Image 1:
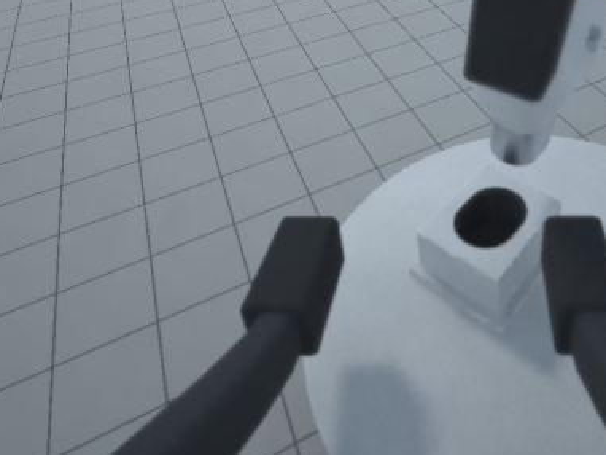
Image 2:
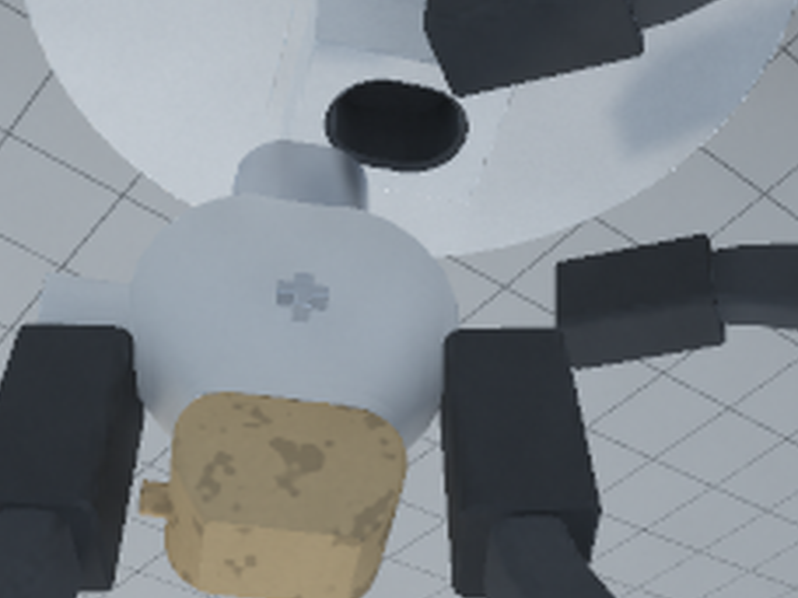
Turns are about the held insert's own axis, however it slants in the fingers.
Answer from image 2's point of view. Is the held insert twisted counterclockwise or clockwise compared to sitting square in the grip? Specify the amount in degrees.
9.2° clockwise
